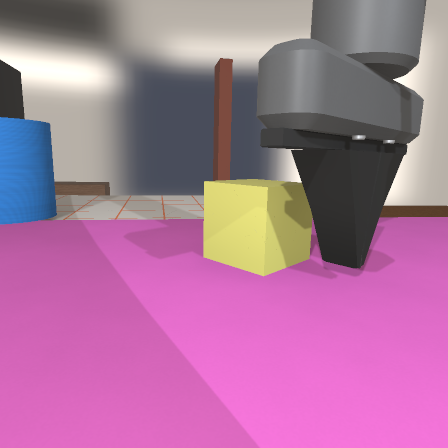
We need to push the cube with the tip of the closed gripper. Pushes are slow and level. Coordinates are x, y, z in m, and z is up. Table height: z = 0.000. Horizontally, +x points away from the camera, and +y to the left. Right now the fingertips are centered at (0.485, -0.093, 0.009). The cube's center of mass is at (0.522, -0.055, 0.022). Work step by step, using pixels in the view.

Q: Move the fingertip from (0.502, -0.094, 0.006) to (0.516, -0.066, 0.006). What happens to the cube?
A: Center of mass: (258, 221)
Path: (333, 260) to (277, 251)
The line of the push goes through the center of mass.
That leaves almost no lever to turn it.
Answer: It slides along with almost no turn.
